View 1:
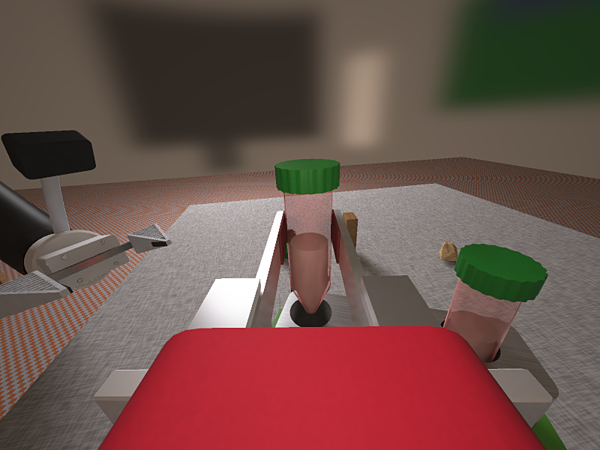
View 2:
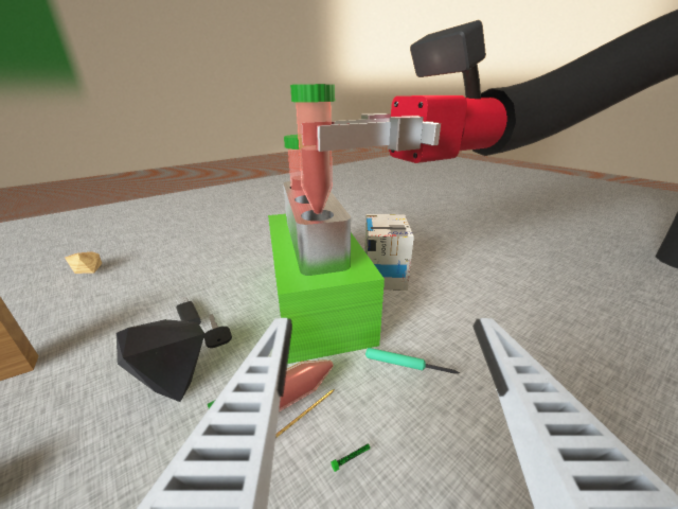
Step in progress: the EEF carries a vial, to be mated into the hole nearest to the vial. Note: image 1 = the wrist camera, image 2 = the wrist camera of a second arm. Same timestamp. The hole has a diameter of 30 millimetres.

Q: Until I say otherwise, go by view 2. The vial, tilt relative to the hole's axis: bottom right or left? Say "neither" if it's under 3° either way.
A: neither
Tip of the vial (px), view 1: (311, 310)
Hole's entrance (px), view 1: (310, 311)
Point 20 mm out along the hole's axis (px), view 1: (310, 289)
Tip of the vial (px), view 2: (318, 212)
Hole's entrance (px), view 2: (317, 215)
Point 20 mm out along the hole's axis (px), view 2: (316, 193)
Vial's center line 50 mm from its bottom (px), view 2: (315, 155)
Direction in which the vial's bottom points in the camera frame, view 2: [0.01, 0.88, 0.47]
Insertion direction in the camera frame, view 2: [0.01, 0.88, 0.47]
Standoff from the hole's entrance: 1.9 mm
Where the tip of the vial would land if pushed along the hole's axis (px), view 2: (318, 214)
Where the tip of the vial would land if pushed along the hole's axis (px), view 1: (311, 312)
